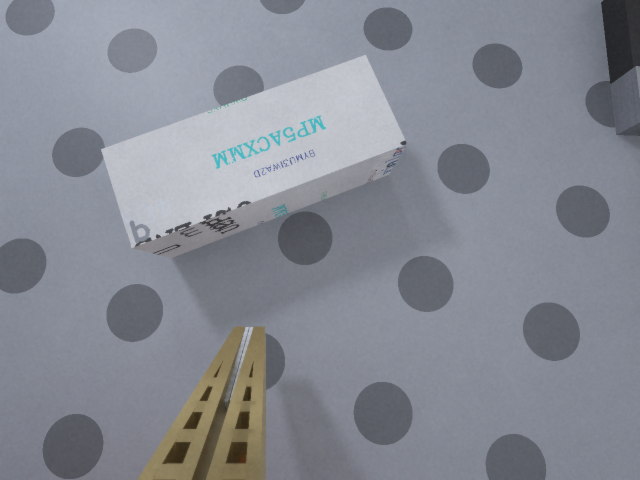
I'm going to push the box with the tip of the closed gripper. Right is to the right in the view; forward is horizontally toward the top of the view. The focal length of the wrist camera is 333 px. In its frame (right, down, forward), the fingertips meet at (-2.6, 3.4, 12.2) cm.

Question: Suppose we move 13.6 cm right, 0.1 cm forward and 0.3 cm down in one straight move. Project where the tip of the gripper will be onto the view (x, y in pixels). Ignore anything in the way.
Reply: (611, 329)

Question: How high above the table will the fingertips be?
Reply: 1.6 cm

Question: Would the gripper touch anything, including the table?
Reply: No
